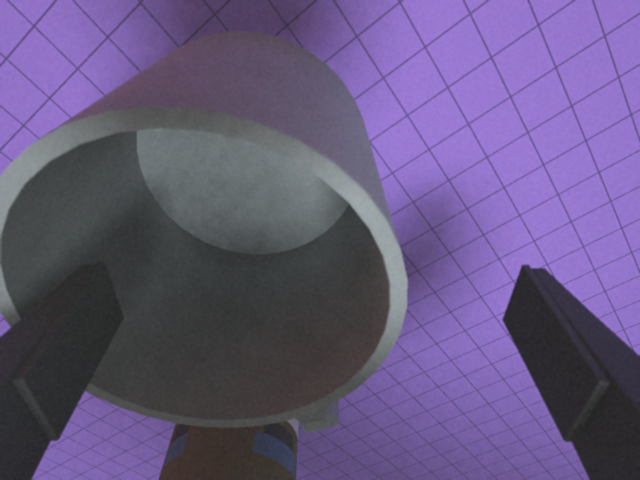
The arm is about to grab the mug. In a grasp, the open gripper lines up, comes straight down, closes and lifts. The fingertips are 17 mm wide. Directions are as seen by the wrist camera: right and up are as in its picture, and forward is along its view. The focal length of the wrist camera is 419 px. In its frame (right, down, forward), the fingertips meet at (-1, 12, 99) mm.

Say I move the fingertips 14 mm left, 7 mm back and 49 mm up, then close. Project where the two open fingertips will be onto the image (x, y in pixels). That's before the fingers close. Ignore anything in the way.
(36, 68) and (462, 74)

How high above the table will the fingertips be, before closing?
46 mm

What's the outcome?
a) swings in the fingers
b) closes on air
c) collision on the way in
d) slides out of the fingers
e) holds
d

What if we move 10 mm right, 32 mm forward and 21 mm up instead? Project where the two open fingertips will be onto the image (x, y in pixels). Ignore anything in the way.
(196, 209) and (495, 212)

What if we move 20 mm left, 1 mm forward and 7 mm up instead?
(33, 259) and (426, 262)

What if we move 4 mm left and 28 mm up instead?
(98, 171) and (493, 175)
